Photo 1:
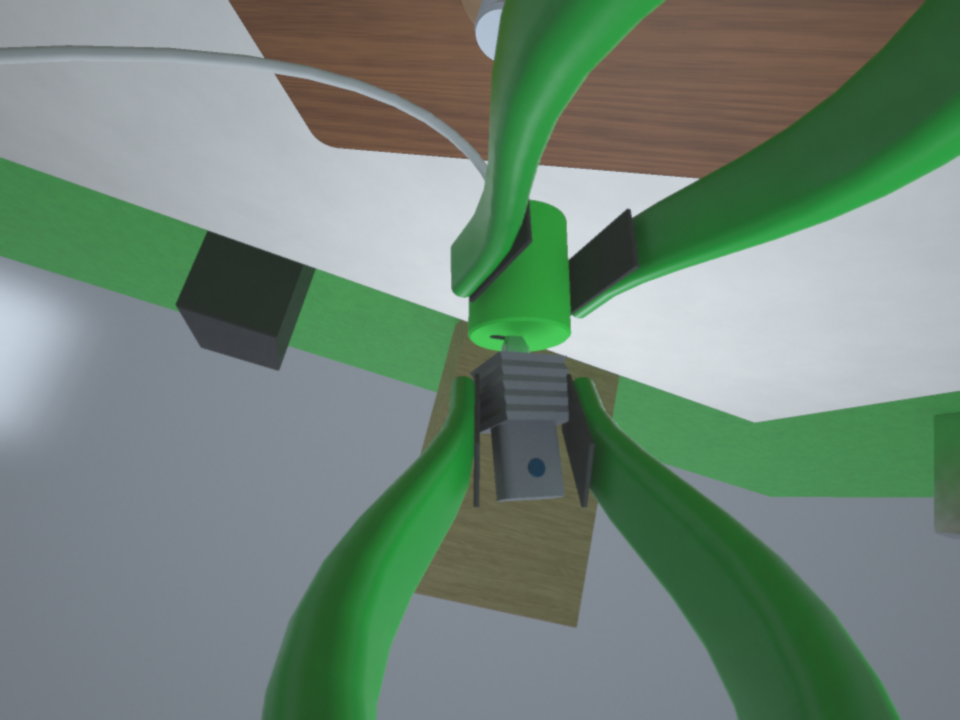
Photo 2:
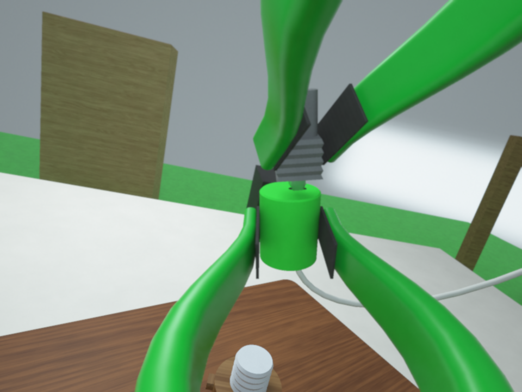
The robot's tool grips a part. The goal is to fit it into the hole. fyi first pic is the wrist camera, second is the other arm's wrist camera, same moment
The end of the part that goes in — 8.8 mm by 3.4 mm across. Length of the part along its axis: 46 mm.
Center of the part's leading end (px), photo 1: [514, 336]
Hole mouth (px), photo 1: [504, 338]
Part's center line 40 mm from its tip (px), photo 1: [528, 477]
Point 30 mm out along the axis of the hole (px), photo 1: [504, 439]
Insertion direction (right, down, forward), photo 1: [0.00, -0.96, 0.27]
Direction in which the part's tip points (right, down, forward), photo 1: [-0.08, -0.95, 0.29]
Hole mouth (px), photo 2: [297, 188]
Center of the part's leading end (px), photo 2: [297, 189]
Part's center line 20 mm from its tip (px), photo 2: [297, 149]
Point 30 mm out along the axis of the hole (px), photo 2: [300, 127]
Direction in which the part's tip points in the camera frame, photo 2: [0.07, 0.91, 0.40]
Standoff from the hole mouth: 1.2 mm
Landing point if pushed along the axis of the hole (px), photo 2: [297, 192]
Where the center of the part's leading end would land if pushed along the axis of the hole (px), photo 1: [514, 332]
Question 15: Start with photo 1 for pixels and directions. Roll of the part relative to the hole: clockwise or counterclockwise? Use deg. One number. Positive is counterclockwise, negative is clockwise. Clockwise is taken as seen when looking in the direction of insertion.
0
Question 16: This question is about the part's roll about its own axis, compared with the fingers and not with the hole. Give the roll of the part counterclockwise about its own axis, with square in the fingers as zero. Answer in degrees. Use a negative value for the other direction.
-24
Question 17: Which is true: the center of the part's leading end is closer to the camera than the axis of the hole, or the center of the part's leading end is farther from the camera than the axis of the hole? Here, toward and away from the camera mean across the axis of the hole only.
Closer
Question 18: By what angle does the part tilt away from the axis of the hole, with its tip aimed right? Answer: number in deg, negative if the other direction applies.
-5
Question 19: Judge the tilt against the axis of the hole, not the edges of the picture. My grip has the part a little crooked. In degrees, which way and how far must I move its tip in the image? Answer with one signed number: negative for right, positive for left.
-5°
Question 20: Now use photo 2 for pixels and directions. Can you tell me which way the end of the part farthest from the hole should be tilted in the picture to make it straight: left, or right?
Right
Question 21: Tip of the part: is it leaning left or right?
Right.
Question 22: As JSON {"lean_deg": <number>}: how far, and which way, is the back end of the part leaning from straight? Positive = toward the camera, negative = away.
{"lean_deg": 4}
